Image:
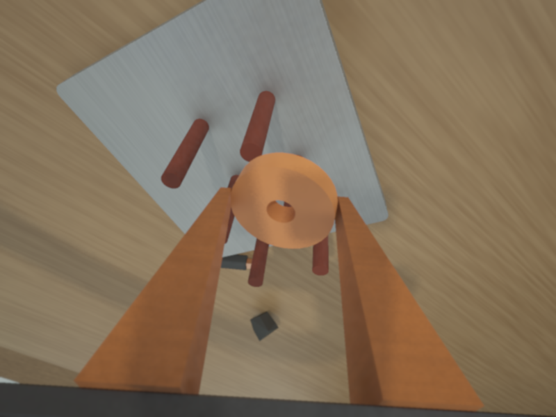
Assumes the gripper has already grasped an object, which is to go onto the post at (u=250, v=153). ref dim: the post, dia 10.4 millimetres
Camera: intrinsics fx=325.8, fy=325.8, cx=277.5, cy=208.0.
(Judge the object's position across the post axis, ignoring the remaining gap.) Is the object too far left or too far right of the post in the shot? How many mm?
Right, 18.9 mm

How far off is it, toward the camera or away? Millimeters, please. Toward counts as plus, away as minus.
-0.9 mm

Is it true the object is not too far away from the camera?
No

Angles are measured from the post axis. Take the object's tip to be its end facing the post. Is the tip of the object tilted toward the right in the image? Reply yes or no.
yes

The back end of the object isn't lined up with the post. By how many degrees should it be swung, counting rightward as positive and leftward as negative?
+8.5°

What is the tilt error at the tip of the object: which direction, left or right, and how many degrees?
Right, 8.5°
